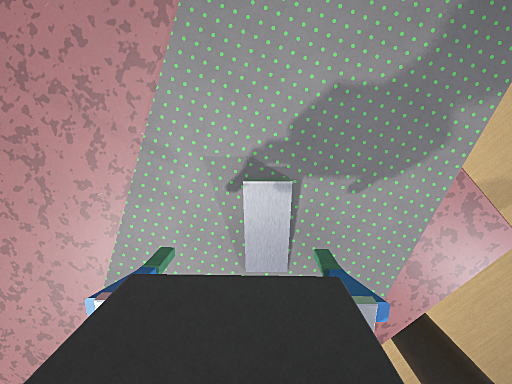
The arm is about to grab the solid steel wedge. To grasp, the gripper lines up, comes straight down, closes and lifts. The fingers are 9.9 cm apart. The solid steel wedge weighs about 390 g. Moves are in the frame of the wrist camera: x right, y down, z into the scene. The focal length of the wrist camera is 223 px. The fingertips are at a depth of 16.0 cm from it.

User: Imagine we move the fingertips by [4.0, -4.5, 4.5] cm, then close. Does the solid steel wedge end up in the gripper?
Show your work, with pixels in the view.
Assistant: Open fingertips: [236, 189] and [344, 190]
Their height above the table: 1.0 cm
Way in: clear.
The fingers overlap it by 1.0 cm from their tips.
Width at the pads: 4.4 cm
Once gripped, the pads press on it about 5° from head-on.
Weight: about 390 g
Center of mass: [266, 216], 2.7 cm horizontally from the middle of where it's gripped
The pads can hold that.
Answer: Yes
